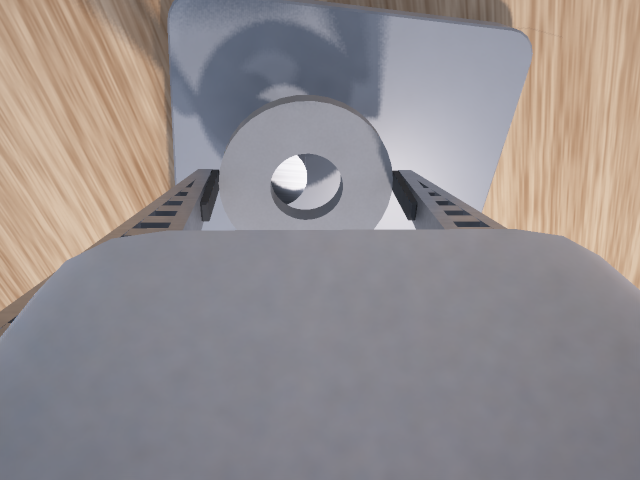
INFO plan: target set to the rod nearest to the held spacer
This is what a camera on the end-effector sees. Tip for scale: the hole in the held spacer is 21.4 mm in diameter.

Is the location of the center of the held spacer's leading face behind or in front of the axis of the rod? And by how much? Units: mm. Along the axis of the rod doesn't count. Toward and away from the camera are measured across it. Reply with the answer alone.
1.2 mm in front

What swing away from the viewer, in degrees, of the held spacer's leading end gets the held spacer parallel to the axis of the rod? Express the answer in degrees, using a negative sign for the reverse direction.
0.0

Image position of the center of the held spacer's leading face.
[305, 178]

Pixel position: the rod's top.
[274, 177]

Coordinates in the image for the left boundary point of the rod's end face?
[242, 178]

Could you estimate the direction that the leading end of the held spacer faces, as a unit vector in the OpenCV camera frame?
[-0.07, -0.52, 0.85]

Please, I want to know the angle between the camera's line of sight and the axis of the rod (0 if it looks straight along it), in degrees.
24.2

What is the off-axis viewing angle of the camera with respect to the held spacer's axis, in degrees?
24.4

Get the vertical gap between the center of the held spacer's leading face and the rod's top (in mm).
3.8

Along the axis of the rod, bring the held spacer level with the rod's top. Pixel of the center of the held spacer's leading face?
[305, 173]

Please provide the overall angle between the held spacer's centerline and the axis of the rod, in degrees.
0.0
